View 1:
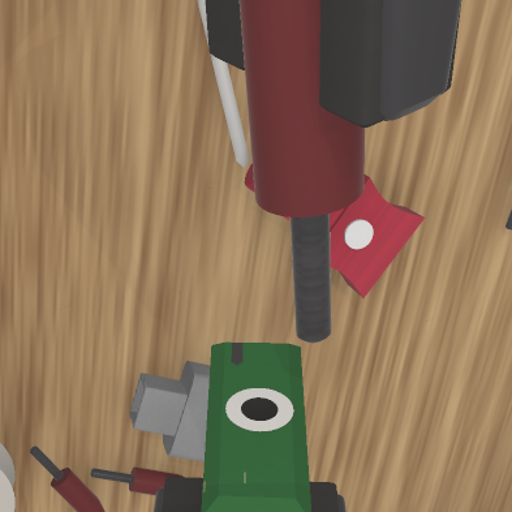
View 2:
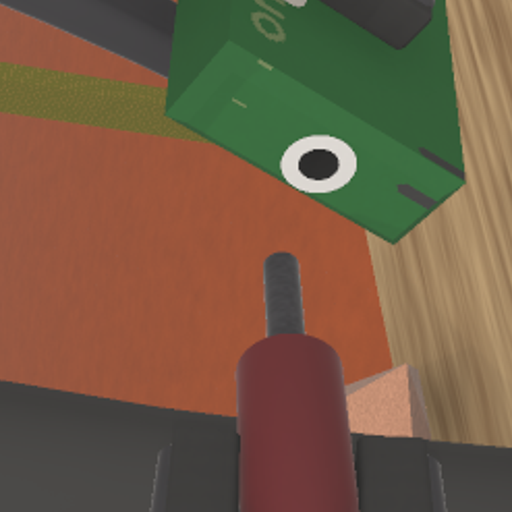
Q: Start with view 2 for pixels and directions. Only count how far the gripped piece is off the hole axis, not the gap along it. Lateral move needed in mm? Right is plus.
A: 4 mm
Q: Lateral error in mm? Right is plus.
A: -4 mm
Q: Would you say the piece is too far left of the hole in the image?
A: Yes
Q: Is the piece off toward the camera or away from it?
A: away
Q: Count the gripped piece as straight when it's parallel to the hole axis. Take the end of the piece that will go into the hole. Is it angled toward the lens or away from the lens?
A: Away from the lens
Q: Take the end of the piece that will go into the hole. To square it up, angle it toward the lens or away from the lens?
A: Toward the lens
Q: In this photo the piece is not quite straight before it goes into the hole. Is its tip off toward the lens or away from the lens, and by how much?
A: Away from the lens, 6°
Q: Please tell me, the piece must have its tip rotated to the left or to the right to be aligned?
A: To the right.
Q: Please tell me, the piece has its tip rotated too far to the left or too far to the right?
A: Too far to the left.
